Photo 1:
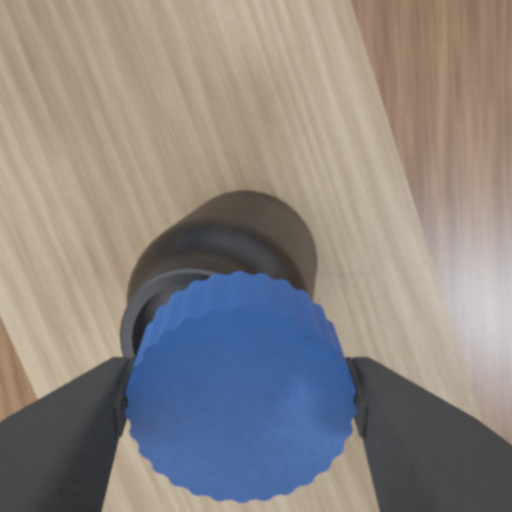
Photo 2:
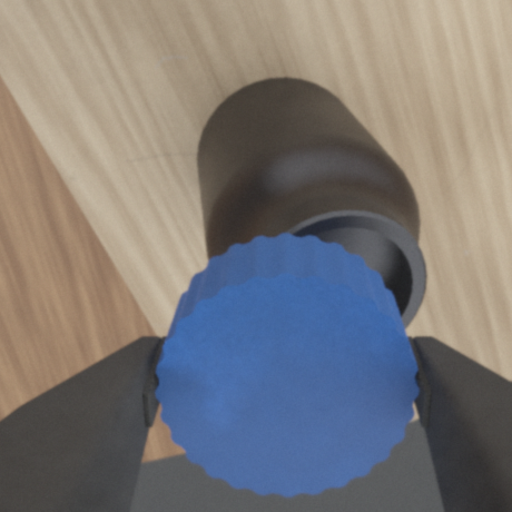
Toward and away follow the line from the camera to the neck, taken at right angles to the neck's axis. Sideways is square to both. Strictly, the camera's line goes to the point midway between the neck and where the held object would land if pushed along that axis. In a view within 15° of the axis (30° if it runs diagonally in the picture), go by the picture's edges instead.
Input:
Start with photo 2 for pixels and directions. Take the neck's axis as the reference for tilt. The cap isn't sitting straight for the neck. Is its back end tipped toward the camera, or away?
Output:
Toward

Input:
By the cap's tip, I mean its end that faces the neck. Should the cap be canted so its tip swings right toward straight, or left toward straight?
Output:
Left

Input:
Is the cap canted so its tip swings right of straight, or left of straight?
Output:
Right

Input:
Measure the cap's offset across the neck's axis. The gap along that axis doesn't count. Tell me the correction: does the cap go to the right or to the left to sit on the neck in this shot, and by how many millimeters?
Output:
To the right, 16.5 millimeters
